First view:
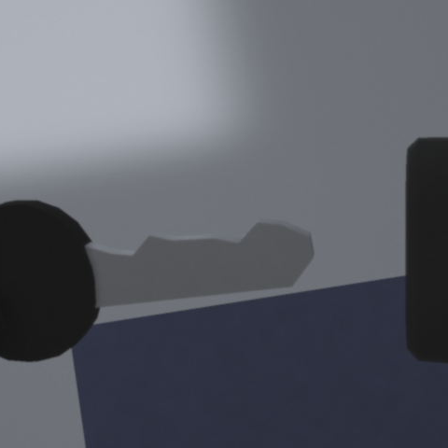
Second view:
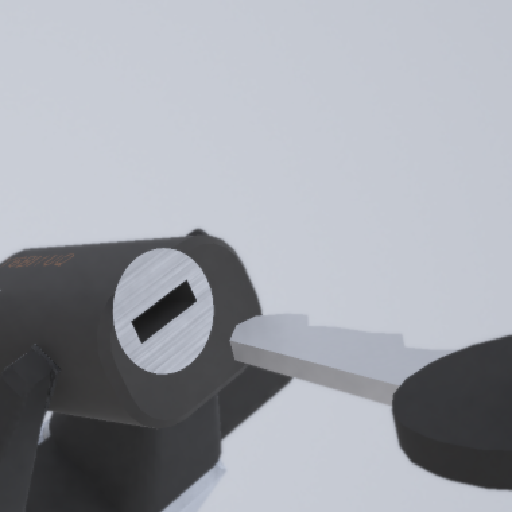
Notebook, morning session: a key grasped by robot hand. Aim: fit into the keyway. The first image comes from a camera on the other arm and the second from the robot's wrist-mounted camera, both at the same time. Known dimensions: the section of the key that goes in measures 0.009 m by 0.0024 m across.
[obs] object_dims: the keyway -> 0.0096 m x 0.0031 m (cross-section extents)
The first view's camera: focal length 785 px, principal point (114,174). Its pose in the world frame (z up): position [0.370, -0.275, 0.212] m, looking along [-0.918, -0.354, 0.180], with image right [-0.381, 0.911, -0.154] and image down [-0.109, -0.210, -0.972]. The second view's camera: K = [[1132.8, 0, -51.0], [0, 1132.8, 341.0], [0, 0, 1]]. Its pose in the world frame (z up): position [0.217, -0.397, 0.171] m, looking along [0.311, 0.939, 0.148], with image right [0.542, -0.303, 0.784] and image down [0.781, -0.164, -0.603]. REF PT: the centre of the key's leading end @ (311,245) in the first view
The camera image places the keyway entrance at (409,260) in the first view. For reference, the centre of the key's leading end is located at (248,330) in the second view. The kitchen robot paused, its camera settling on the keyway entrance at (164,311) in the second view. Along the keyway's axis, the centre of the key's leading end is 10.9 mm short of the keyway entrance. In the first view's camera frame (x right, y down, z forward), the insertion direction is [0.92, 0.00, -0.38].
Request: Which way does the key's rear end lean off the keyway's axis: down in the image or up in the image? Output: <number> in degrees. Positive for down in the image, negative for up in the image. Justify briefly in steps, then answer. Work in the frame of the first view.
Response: Tip at (311,245)
30 mm back along its center line: (82,273)
If it were straight, that would be at (84,237)
The difference has a component of 35.8 px down in the image
At about 7.51 px/mm, that's 35.8 / 7.51 = 4.8 mm
Its rear end leans asin(4.8 / 30) = 9° that way, so its tip points up in the image
So: 9
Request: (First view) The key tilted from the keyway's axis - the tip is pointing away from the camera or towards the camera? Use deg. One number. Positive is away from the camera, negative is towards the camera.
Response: 2
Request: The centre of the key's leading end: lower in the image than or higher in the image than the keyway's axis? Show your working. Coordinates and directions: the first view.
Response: Tip at (311,245), keyway at (409,260)
Gap along the axis ≈ 10.9 mm
Pushed straight in, it lands at (408,248)
Its miss has a component of 11.8 px up in the image
Scale that way ≈ 8.6 px/mm
Offset = 11.8 / 8.6 = 1.4 mm
So: Higher
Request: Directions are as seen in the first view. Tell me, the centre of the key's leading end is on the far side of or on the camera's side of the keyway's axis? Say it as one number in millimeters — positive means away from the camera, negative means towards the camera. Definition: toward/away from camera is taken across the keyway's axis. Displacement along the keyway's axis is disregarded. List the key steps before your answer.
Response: The first view: tip at (311,245), keyway at (409,260)
The second view: tip at (248,330), keyway at (164,311)
Let g be the gap along the axis, d the offset away from the first view's camera, and s the offset downward in the first view
s ≈ -1.4 mm
In the first view it looks 11.0 mm out along the axis: 1.0 g - 0.03 d = 11.0
In the second view it looks 2.0 mm across the axis (down is positive): -0.79 d + 0.61 s = 2.0
Solving: g = 10.9 mm, d = -3.6 mm
So: -3.6
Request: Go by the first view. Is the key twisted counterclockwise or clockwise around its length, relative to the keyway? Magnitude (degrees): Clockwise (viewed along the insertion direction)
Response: Clockwise, 9°
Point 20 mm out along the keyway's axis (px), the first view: (243,254)
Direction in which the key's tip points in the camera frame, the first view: [0.93, -0.15, -0.33]
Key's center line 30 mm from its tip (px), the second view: (456,382)
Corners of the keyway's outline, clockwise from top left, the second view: (130,321), (186,279), (196,301), (141,343)
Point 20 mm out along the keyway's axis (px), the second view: (286,312)
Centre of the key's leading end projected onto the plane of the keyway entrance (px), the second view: (185,328)
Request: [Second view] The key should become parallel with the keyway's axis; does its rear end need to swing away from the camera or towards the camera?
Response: Away
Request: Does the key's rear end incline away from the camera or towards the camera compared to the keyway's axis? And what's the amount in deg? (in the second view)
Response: Towards, 6°
